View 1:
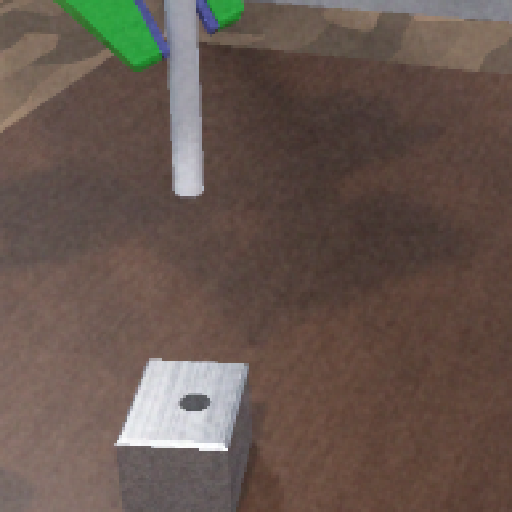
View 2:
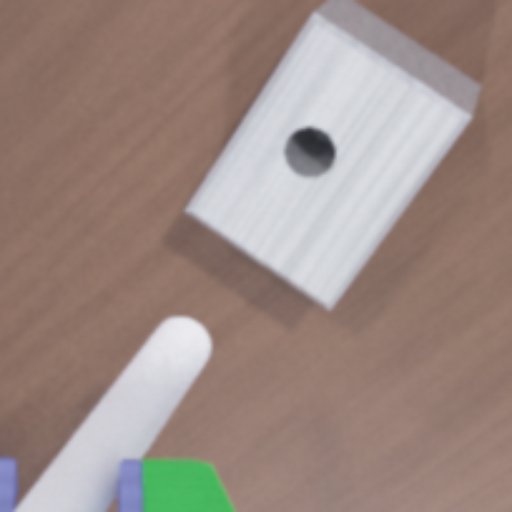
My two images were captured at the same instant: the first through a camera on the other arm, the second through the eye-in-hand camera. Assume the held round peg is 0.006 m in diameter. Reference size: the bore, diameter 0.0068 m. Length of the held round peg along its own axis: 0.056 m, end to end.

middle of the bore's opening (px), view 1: [194, 402]
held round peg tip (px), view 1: [189, 193]
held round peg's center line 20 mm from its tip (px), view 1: [184, 99]
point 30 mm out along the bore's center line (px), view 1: [186, 281]
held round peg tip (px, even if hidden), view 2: [184, 341]
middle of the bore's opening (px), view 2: [310, 152]
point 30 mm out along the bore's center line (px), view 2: [264, 215]
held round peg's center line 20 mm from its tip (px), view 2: [123, 426]
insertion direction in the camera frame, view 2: [0.31, -0.32, 0.90]
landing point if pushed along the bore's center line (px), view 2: [266, 225]
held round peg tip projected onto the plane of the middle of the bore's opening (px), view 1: [200, 372]

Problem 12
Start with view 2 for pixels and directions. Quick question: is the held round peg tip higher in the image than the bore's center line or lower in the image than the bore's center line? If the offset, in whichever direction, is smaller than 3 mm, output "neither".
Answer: lower

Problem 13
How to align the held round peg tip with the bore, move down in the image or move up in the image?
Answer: up

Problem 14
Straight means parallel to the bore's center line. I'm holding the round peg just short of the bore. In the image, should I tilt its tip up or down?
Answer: Down

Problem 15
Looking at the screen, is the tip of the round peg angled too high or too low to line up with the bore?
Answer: Too high

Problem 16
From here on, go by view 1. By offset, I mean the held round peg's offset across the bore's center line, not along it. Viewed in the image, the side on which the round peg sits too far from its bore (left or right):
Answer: Right

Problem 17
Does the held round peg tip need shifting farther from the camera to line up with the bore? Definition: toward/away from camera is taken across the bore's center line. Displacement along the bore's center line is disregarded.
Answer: no
